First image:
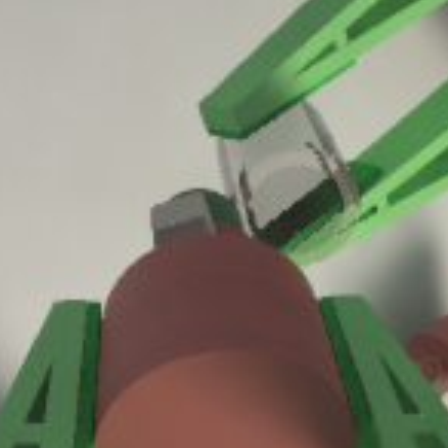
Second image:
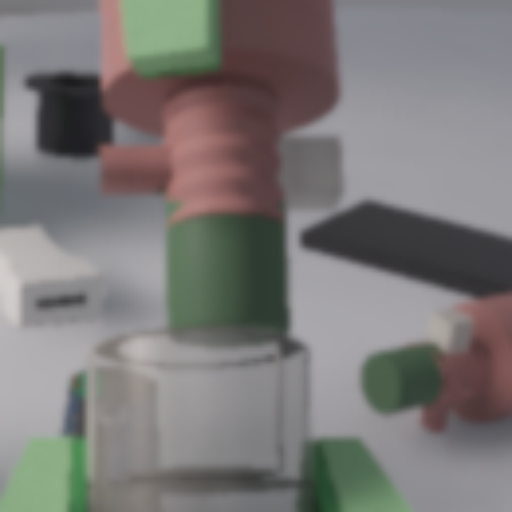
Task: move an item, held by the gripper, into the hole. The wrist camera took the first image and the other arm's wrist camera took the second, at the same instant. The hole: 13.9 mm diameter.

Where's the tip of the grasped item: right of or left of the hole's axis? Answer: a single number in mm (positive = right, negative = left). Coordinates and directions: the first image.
-13.7
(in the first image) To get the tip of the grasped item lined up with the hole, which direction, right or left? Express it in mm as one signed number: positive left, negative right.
-13.7
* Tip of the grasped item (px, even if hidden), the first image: (198, 227)
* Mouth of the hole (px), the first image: (295, 211)
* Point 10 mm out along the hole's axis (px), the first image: (307, 245)
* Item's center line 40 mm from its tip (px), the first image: (220, 415)
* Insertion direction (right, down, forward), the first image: [0.04, -0.47, 0.88]
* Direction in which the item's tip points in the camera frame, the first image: [0.04, -0.47, 0.88]
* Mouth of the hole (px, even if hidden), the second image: (198, 349)
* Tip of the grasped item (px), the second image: (229, 336)
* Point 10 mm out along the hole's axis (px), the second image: (196, 237)
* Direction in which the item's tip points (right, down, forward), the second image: [0.00, 0.99, -0.15]
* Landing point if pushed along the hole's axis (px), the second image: (229, 376)
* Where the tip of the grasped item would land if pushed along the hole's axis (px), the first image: (196, 214)
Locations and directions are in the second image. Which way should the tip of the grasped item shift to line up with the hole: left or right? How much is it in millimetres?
Left, 2.8 mm
